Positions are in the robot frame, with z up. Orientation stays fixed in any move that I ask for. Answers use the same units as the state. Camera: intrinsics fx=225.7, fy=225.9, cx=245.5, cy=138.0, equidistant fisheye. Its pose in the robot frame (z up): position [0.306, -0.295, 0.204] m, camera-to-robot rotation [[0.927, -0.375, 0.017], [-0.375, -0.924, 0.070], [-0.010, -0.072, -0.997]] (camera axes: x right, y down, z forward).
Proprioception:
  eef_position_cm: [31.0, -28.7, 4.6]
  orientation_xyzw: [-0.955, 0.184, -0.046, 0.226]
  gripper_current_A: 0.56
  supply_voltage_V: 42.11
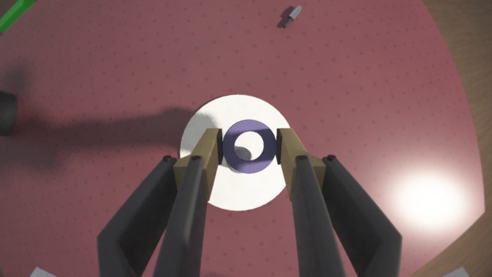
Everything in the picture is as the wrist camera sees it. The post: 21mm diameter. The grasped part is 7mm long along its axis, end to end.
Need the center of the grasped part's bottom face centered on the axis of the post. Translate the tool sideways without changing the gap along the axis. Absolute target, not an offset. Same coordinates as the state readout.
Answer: [29.9, -29.4, 4.6]
